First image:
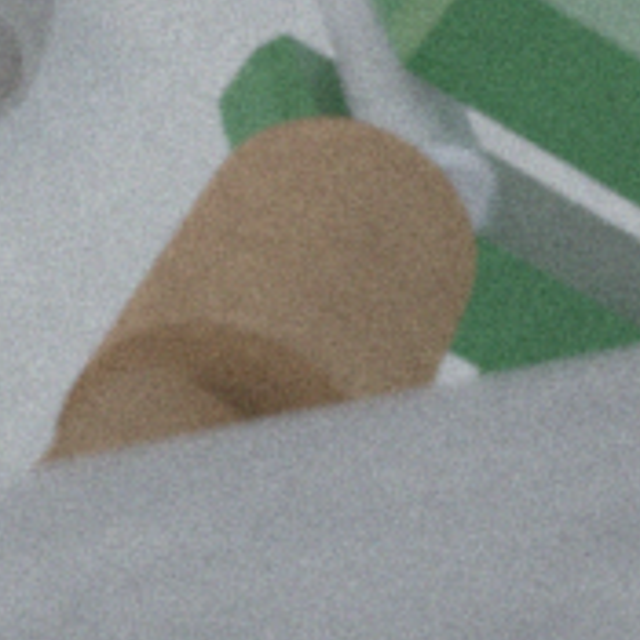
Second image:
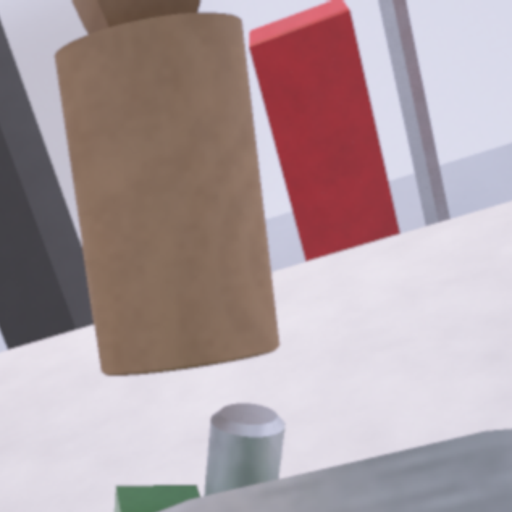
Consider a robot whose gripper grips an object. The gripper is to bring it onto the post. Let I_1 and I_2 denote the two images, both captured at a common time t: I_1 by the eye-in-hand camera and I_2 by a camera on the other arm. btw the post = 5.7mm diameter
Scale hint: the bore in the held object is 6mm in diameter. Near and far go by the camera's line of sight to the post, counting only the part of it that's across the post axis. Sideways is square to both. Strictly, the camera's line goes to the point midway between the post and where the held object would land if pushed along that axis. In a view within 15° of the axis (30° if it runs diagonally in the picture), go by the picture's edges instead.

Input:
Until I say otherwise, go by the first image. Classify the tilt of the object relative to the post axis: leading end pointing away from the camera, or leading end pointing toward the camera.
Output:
Away

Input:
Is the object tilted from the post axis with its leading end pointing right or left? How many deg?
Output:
Right, 17.1°
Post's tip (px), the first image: [442, 203]
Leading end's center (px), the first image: [333, 247]
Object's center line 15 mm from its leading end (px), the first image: [263, 379]
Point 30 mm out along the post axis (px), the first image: [563, 518]
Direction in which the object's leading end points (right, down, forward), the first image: [0.37, -0.47, 0.80]
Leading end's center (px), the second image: [189, 361]
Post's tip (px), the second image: [248, 413]
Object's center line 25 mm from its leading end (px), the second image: [145, 28]
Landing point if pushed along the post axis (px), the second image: [187, 393]
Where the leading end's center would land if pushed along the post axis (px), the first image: [326, 224]

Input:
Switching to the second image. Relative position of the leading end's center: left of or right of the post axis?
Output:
Left

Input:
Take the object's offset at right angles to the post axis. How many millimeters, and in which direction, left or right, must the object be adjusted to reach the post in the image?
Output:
4.8 mm, right
